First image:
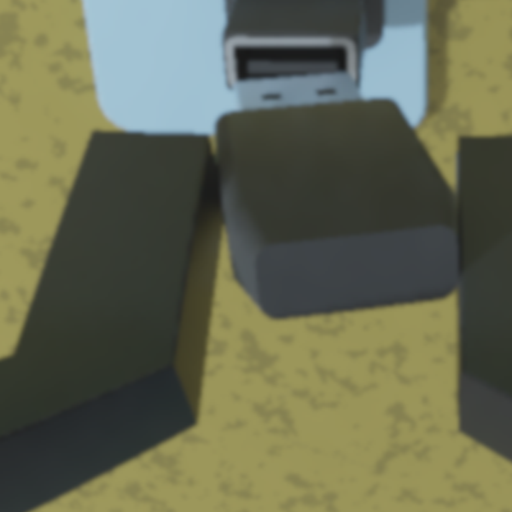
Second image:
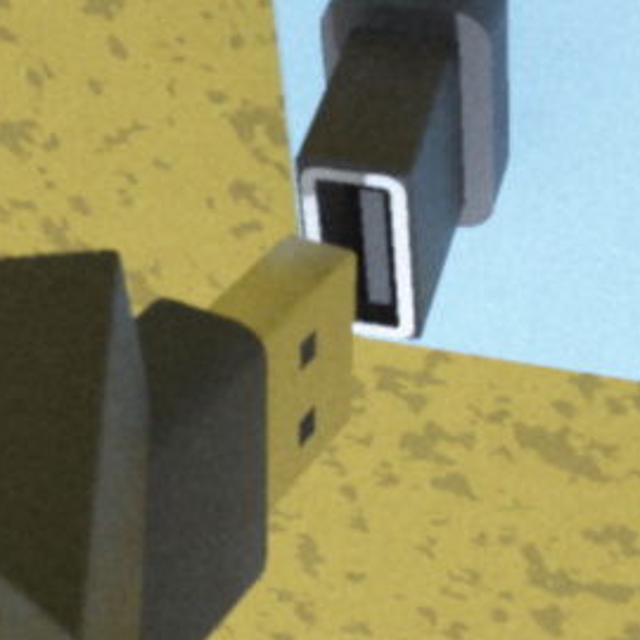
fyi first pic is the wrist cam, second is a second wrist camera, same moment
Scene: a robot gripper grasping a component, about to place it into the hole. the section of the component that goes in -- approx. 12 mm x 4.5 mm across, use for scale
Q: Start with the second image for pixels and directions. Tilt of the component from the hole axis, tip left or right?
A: right
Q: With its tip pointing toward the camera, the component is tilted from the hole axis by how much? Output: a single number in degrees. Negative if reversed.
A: -9
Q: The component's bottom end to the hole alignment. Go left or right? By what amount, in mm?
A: right, 0.6 mm
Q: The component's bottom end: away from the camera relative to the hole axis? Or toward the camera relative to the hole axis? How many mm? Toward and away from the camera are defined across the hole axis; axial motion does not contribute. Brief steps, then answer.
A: The second image: tip at (321, 326), hole at (358, 255)
The first image: tip at (293, 97), hole at (290, 64)
Let g be the gap along the axis, d the offset away from the second image's camera, and s the offset to the right in the second image
s ≈ -0.6 mm
In the second image it looks 4.7 mm out along the axis: 0.74 g + 0.67 d = 4.7
In the first image it looks 1.0 mm across the axis (right is positive): -1.0 d - 0.06 s = 1.0
Solving: g = 7.2 mm, d = -1.0 mm
Answer: toward, 1.0 mm
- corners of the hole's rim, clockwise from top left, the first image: (232, 44), (347, 44), (348, 83), (235, 82)
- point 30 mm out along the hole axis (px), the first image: (252, 240)
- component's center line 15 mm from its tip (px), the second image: (183, 467)
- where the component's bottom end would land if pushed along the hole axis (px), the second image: (353, 241)
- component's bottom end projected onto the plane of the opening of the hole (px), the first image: (301, 62)
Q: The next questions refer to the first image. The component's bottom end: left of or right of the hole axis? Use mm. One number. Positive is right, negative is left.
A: +1.0
